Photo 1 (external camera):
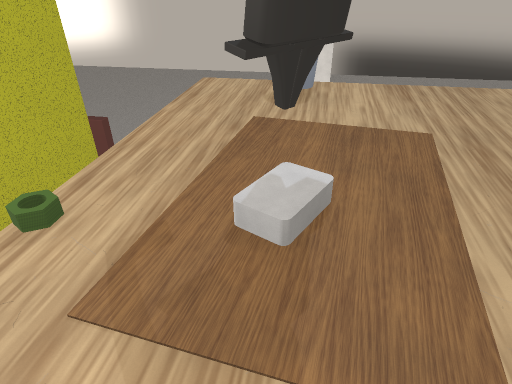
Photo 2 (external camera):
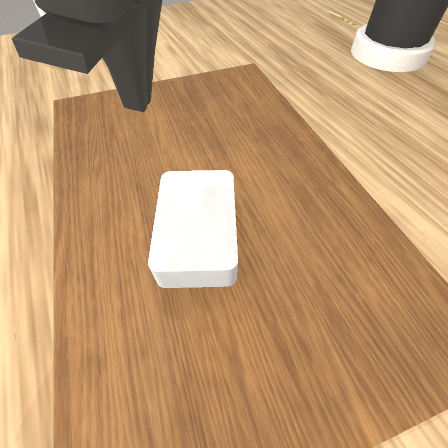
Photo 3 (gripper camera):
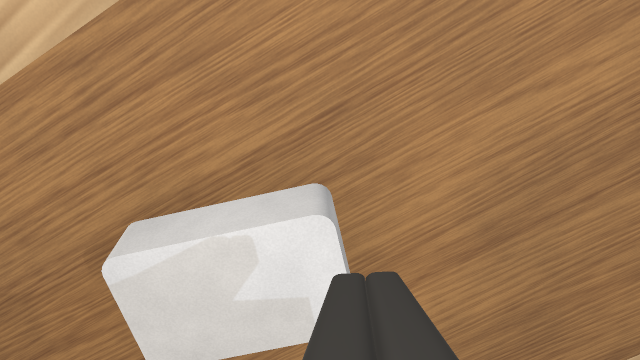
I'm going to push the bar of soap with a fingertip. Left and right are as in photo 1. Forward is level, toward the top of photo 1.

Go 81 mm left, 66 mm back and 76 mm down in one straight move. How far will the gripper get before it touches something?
About 120 mm
